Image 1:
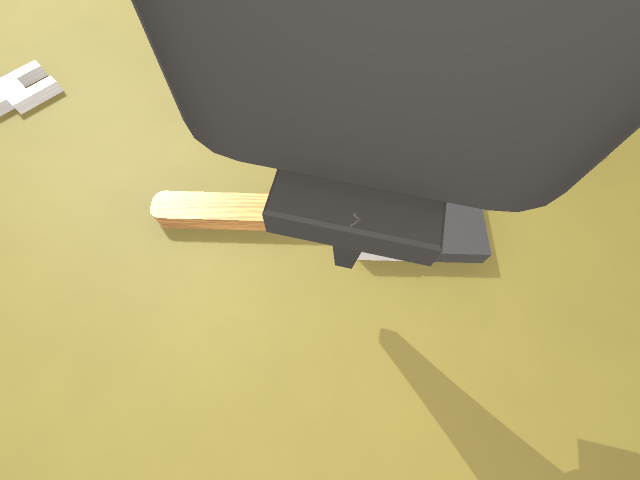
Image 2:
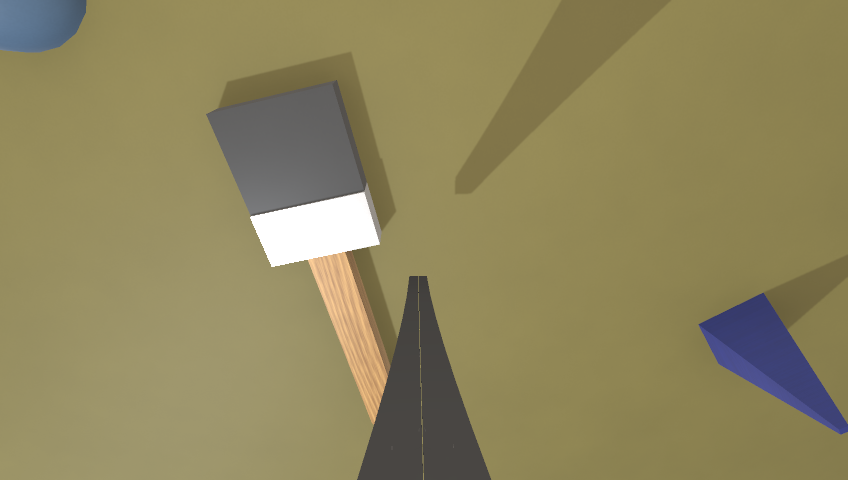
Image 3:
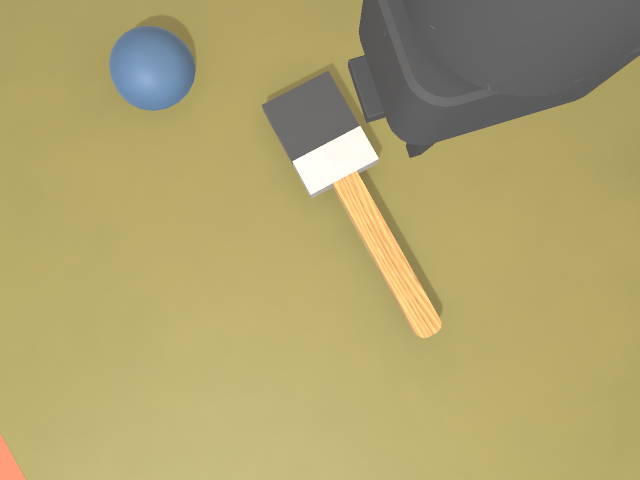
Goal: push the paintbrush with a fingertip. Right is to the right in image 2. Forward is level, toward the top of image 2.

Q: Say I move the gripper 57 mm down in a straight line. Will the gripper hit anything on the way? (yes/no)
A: yes
